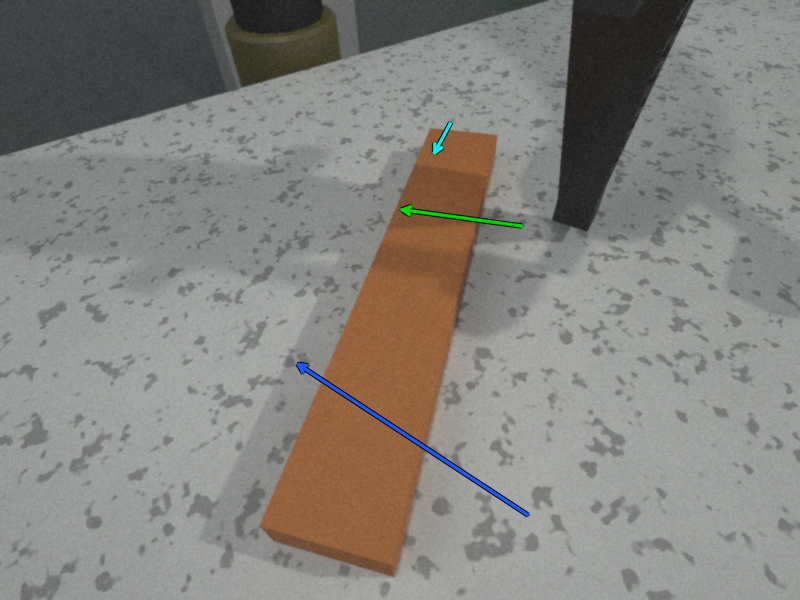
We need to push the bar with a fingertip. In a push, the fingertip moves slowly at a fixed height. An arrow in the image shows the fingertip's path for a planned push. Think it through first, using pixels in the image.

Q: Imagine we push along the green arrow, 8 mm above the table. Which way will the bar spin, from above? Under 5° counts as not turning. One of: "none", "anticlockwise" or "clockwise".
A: Center of mass: (418, 278)
Path: (521, 225) to (402, 209)
Looking along the push, its line passes 43 mm right of the center of mass.
Pushing on the right turns it counterclockwise.
Answer: anticlockwise
